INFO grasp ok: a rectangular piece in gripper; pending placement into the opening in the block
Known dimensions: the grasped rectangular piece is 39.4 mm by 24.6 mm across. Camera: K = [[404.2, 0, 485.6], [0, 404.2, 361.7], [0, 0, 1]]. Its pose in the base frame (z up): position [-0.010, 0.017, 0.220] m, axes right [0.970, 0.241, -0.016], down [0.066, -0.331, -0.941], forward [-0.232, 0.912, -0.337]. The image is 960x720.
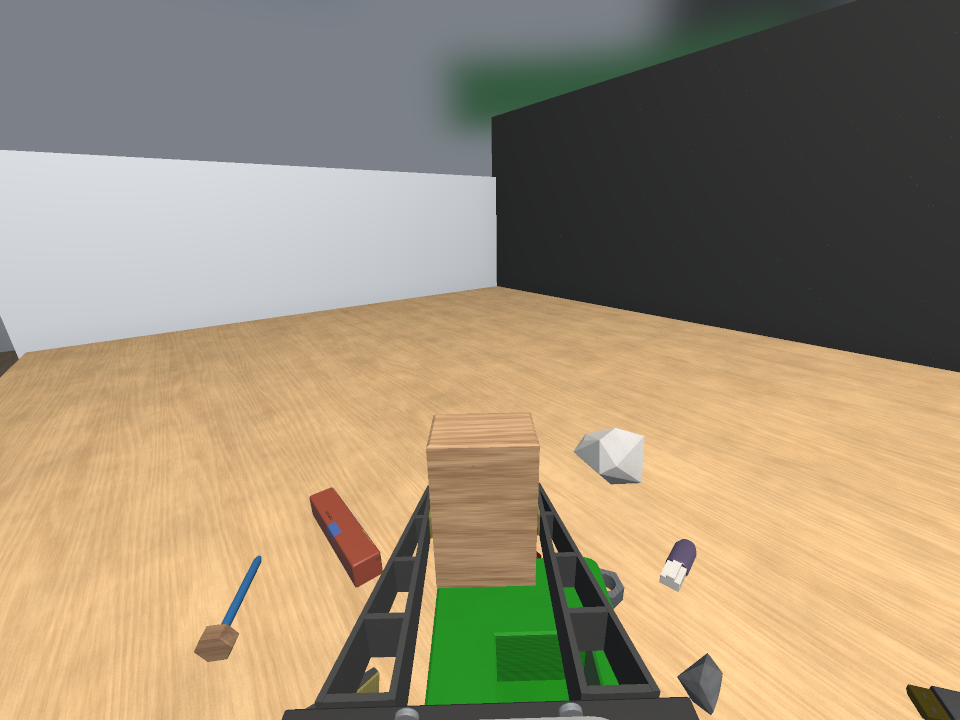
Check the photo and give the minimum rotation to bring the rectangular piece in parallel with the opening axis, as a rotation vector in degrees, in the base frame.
[0, 0, 0]
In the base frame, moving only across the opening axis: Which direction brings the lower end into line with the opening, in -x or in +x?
+x
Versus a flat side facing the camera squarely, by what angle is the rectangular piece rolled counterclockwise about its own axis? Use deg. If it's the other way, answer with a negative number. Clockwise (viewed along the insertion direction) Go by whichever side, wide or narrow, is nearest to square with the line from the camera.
0.0
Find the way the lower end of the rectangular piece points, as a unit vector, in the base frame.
[0.00, 0.00, -1.00]
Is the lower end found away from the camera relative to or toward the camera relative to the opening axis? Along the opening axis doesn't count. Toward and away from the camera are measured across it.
away
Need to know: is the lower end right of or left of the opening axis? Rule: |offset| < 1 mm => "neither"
left
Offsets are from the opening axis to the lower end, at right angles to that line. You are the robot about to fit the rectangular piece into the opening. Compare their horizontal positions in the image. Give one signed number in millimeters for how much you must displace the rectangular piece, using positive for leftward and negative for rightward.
-26.5 mm
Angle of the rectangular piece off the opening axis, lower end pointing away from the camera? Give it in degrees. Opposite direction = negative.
0.0
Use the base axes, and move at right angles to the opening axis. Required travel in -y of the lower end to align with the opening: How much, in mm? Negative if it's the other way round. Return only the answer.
8.0
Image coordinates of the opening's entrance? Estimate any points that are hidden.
[546, 664]
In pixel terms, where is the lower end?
[485, 564]
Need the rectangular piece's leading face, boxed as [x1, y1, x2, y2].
[440, 543, 531, 587]
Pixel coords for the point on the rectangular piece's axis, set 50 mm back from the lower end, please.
[483, 464]
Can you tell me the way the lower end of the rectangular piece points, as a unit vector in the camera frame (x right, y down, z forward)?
[0.02, 0.94, 0.34]
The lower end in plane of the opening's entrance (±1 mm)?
no
